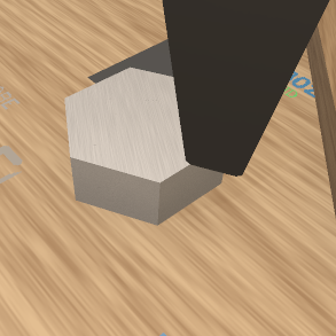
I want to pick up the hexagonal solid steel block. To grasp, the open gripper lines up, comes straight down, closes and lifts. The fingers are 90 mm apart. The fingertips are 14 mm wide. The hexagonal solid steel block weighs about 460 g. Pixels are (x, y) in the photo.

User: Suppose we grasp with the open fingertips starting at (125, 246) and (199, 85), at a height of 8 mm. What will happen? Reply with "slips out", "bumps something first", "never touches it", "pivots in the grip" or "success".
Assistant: success
